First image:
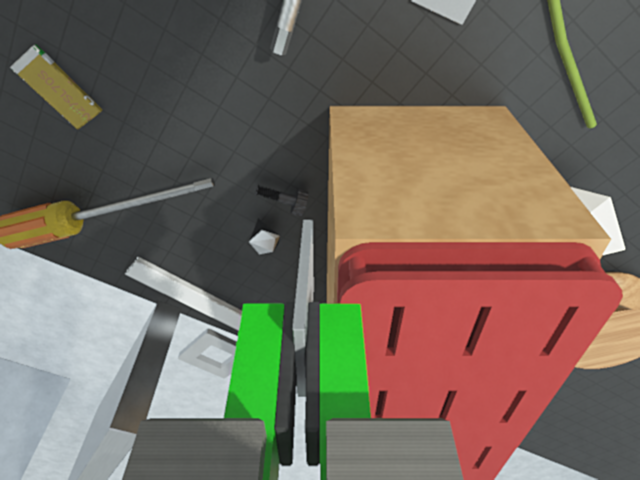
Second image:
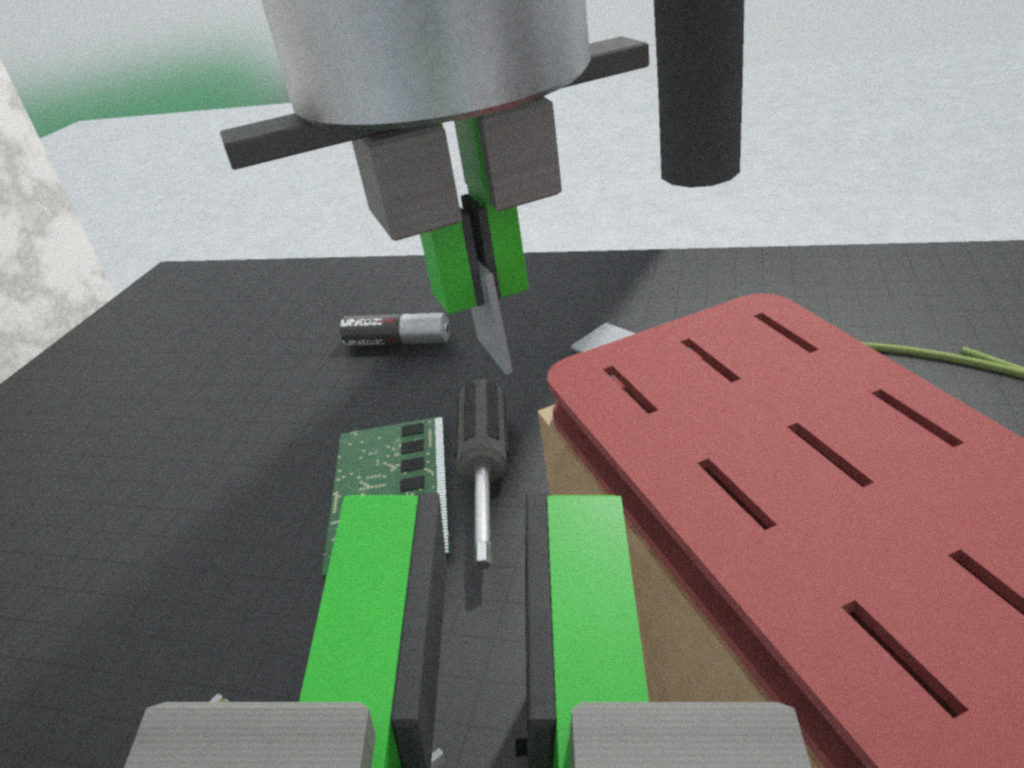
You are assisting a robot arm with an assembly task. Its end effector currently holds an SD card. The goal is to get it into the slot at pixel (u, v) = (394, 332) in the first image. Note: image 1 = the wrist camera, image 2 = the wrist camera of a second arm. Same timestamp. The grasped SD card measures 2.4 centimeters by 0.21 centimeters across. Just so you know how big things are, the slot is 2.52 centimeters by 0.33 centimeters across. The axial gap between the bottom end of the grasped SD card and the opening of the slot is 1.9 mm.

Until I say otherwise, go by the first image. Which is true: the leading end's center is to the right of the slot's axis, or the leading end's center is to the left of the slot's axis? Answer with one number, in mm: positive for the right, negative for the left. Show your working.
Leading end at (308, 256), slot at (394, 332)
Gap along the axis ≈ 1.9 mm
Pushed straight in, it lands at (309, 251)
Its miss has a component of 77.6 px to the left
Scale that way ≈ 3.5 px/mm
Offset = 77.6 / 3.5 = 22.2 mm
Answer: -22.2
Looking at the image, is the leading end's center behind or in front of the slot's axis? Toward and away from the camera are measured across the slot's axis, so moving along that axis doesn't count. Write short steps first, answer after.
The first image: leading end at (308, 256), slot at (394, 332)
The second image: leading end at (494, 355), slot at (629, 388)
Let g be the gap along the axis, d the offset away from the first image's camera, and s the offset to the right in the first image
s ≈ -22.2 mm
In the first image it looks -21.6 mm out along the axis: 0.81 g + 0.58 d + 0.06 s = -21.6
In the second image it looks 12.4 mm out along the axis: 0.81 g - 0.48 d + 0.32 s = 12.4
Solving: g = 1.8 mm, d = -37.5 mm
Answer: In front
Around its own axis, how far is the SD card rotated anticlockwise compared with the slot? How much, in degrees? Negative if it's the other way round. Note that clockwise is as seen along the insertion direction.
0
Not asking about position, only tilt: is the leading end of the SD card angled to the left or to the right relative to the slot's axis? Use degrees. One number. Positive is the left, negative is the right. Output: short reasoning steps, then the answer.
Leading end at (308, 256)
30 mm back along its center line: (301, 358)
If it were straight, that would be at (305, 357)
The difference has a component of 4.7 px to the left
At about 4.9 px/mm, that's 4.7 / 4.9 = 1.0 mm
Its tail end leans asin(1.0 / 30) = 2° that way, so its leading end points to the right
Answer: -2
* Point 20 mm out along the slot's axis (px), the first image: (404, 391)
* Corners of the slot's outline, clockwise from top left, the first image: (393, 306), (405, 306), (395, 355), (385, 355)
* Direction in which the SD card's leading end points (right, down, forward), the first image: [0.03, -0.66, 0.75]
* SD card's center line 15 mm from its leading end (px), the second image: (485, 312)
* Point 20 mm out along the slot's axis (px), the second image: (625, 325)
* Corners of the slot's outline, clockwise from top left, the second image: (602, 369), (612, 365), (658, 410), (647, 414)
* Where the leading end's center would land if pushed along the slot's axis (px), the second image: (495, 360)
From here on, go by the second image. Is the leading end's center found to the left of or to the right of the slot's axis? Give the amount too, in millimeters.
Left, 37.0 mm
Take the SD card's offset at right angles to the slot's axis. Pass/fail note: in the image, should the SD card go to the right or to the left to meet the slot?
To the right
